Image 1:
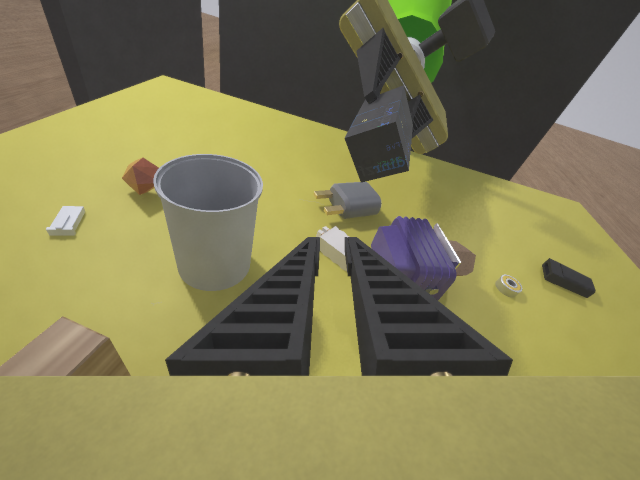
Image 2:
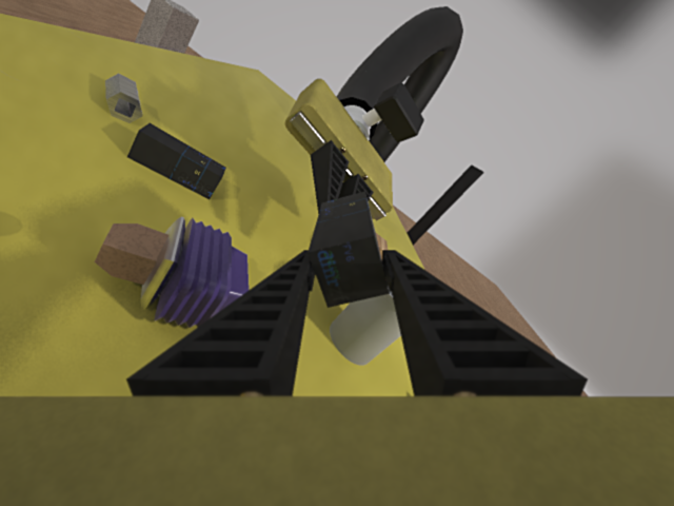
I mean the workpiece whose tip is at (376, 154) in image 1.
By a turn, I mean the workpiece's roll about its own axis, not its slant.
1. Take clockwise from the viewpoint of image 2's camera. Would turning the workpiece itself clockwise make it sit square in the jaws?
yes

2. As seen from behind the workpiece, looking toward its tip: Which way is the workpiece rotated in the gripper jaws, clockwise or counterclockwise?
counterclockwise

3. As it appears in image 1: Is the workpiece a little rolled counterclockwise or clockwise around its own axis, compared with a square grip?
clockwise

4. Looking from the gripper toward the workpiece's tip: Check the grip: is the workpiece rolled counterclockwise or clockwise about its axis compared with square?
counterclockwise
